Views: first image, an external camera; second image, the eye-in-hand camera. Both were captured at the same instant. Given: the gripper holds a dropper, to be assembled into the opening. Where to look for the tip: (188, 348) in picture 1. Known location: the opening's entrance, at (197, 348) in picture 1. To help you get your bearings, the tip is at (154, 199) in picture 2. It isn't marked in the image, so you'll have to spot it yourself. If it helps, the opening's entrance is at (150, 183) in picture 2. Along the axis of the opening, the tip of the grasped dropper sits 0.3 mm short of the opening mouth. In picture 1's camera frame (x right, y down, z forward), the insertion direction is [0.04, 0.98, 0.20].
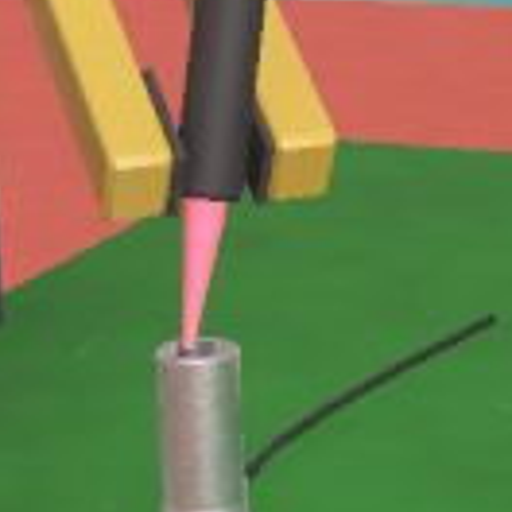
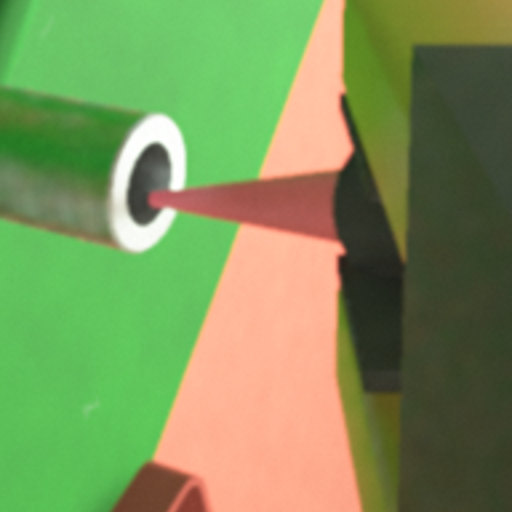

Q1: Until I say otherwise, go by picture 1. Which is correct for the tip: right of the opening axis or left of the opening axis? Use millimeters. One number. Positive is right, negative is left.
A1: -1.5

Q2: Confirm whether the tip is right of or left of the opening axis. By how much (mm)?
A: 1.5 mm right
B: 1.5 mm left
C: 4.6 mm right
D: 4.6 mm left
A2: B

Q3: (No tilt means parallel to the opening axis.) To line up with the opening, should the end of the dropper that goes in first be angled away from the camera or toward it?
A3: away

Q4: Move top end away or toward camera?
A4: toward

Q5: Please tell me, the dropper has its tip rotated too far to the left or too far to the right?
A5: Too far to the left.

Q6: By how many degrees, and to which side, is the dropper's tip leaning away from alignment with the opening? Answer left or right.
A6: 10 degrees, left
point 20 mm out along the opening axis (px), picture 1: (191, 234)
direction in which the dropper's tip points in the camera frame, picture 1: [-0.12, 0.99, 0.01]
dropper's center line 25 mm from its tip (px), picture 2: (357, 206)
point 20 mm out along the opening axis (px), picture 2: (326, 222)
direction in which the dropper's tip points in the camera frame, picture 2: [-0.77, 0.09, 0.63]
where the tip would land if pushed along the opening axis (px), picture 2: (151, 198)
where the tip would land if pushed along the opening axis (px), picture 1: (188, 350)
